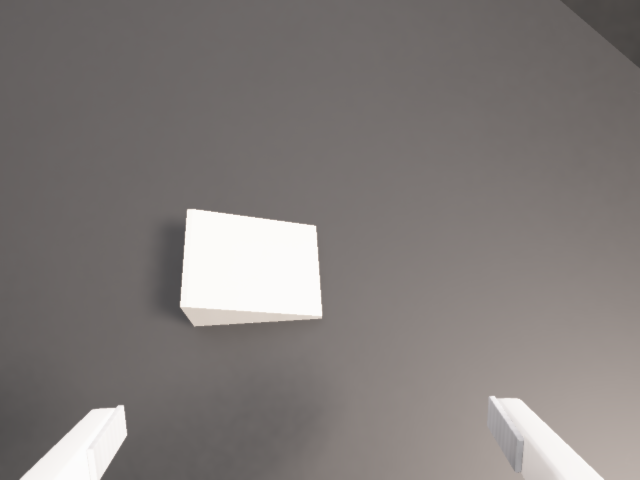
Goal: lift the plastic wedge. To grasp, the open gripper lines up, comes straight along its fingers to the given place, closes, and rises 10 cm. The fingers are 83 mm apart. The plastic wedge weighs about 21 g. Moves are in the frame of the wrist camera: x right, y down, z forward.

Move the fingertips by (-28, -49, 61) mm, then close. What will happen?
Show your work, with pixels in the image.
Open fingertips: (115, 216) and (349, 211)
Their height above the table: 28 mm
Way in: clear.
Between the pads: nothing. They close 7 mm short of it.
Answer: The fingers miss it, and close on air.
